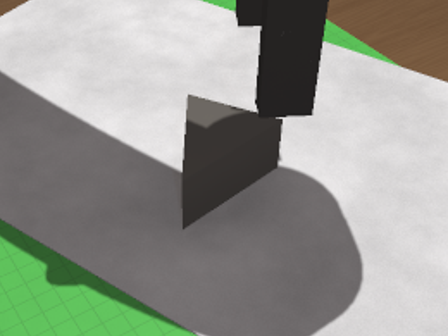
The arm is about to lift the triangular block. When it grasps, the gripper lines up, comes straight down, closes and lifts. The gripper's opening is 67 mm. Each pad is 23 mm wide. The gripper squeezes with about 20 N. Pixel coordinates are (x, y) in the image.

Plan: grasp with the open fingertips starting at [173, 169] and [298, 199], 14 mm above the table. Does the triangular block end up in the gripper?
Yes.
